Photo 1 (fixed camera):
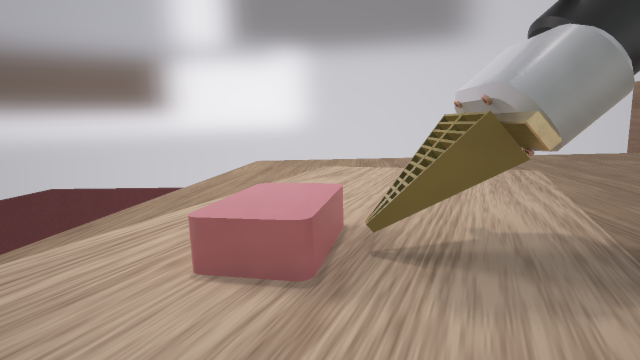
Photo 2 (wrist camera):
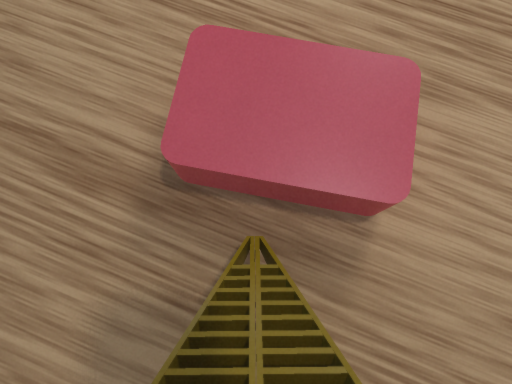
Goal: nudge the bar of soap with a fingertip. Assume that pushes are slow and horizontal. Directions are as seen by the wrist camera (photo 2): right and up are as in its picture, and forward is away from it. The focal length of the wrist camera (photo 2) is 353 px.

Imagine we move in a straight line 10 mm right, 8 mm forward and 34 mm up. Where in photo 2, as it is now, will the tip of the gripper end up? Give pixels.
[281, 150]

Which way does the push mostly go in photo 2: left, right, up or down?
up

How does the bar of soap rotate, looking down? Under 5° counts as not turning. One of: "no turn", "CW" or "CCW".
no turn
